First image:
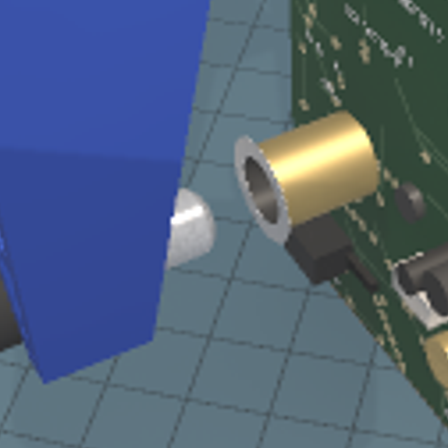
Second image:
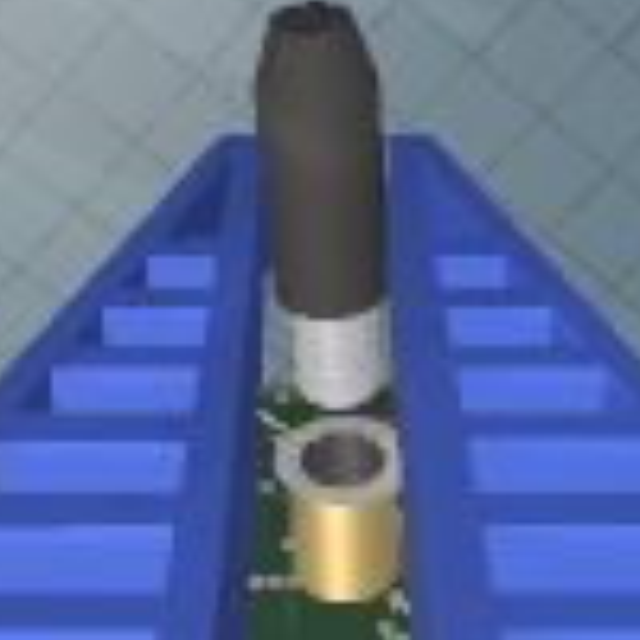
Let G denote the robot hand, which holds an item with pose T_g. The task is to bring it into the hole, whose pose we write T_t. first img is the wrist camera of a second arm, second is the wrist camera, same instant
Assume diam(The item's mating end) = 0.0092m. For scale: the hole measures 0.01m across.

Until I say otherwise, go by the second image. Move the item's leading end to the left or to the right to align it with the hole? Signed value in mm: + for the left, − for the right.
0
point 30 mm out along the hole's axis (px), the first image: [61, 269]
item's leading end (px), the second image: [339, 390]
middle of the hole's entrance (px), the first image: [261, 190]
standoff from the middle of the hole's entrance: 9 mm
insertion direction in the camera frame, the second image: [0.04, 0.93, 0.36]
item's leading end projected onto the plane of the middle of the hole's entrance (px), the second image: [342, 455]
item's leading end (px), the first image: [204, 217]
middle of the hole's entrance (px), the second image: [342, 459]
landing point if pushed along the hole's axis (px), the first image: [261, 193]

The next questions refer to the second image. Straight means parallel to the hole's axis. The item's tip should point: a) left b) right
a

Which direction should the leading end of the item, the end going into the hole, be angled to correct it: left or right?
left
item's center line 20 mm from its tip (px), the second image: [327, 237]
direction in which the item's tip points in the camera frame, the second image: [0.07, 0.92, 0.39]
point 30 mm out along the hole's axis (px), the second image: [334, 228]

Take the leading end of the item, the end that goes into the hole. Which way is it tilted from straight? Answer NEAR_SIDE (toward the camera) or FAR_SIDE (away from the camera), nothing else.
FAR_SIDE

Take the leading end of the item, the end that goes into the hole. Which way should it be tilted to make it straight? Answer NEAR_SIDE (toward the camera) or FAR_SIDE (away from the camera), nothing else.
NEAR_SIDE
